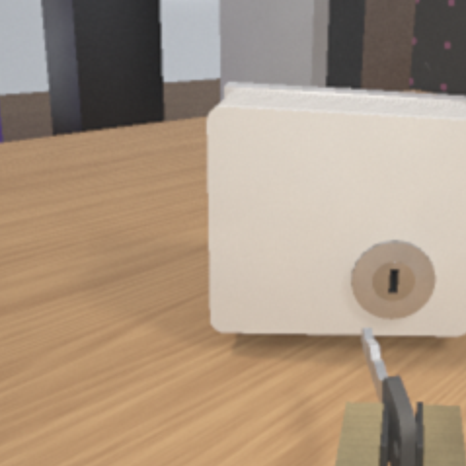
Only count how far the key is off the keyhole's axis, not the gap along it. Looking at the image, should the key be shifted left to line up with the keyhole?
No

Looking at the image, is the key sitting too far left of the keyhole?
Yes

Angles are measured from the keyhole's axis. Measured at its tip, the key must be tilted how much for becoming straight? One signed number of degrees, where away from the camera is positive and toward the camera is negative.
+3.5°

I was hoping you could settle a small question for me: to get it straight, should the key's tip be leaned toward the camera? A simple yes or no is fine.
No

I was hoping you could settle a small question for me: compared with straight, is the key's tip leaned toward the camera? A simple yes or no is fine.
Yes

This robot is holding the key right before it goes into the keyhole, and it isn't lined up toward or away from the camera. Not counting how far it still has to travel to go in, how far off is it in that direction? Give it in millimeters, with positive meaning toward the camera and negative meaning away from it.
+1.4 mm

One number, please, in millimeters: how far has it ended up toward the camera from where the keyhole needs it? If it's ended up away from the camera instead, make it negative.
+1.4 mm

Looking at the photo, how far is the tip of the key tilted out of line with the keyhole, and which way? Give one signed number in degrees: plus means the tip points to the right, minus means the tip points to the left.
-7.7°
